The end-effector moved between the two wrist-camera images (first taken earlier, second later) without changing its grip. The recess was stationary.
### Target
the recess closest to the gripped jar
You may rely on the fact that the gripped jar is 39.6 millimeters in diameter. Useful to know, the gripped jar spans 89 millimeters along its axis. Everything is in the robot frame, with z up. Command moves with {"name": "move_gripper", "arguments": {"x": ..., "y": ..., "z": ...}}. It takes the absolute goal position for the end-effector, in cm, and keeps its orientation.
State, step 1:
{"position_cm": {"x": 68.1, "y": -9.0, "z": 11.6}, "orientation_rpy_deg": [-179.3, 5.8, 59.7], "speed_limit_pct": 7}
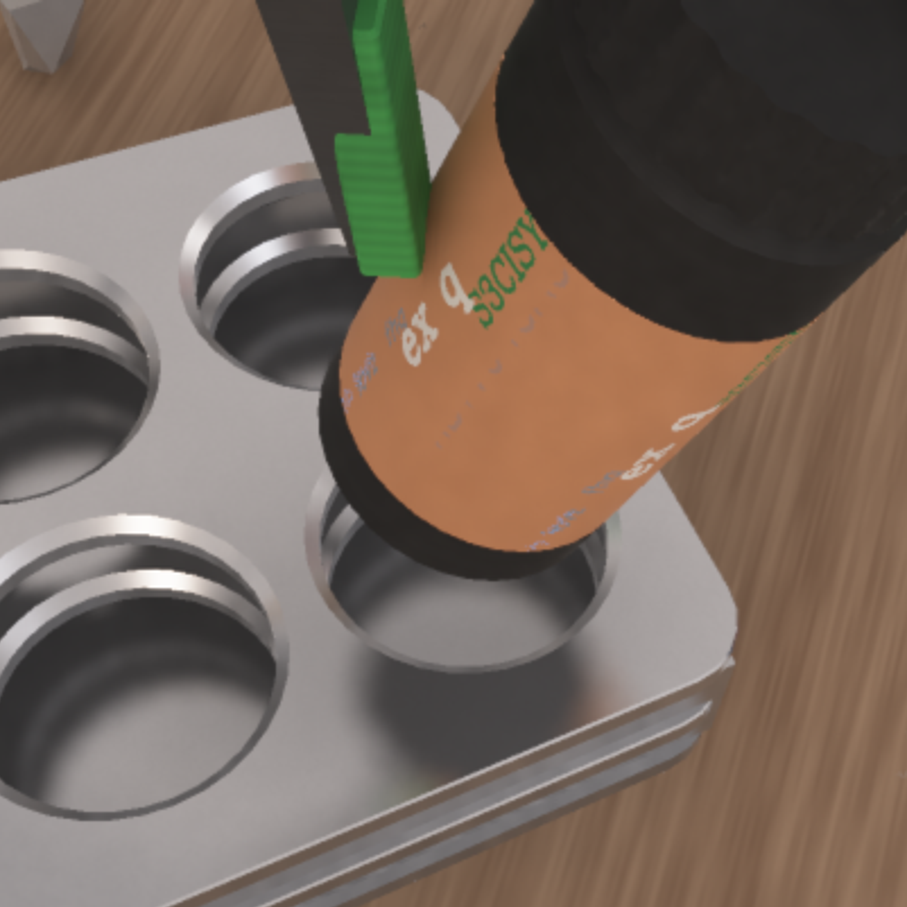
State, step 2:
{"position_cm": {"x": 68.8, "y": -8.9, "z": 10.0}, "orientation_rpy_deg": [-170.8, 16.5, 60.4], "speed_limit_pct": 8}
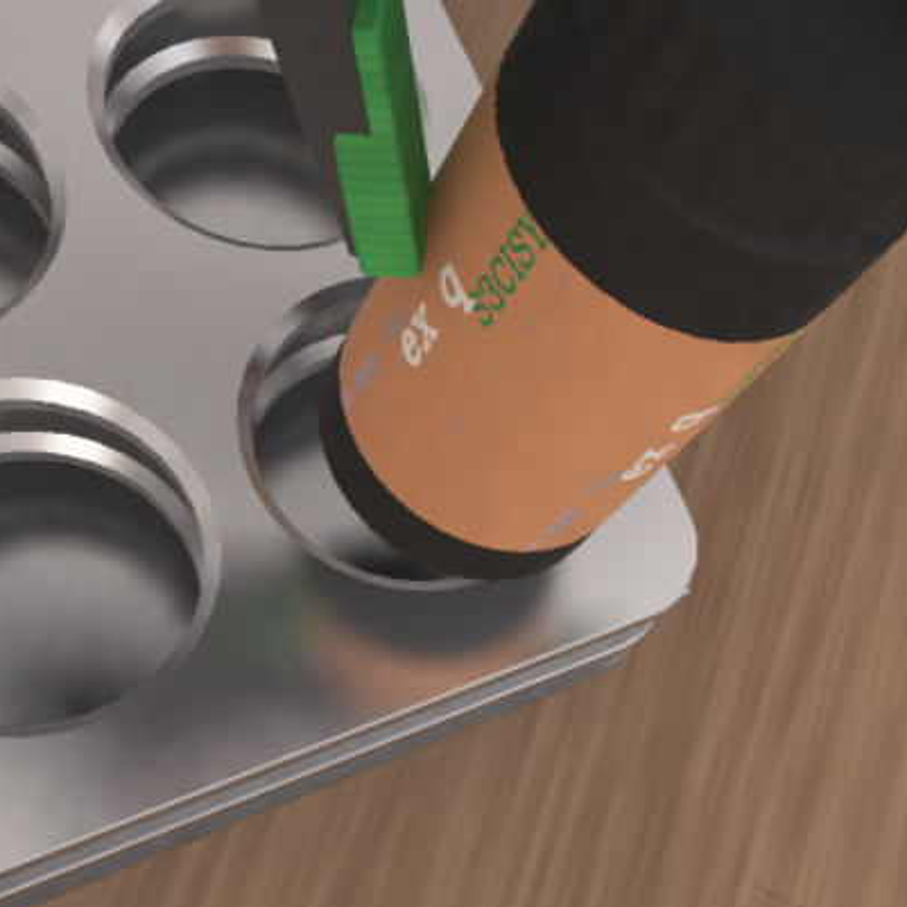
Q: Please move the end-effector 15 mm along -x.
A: {"name": "move_gripper", "arguments": {"x": 67.3, "y": -8.9, "z": 10.0}}
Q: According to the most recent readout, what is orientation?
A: [-170.8, 16.5, 60.4]
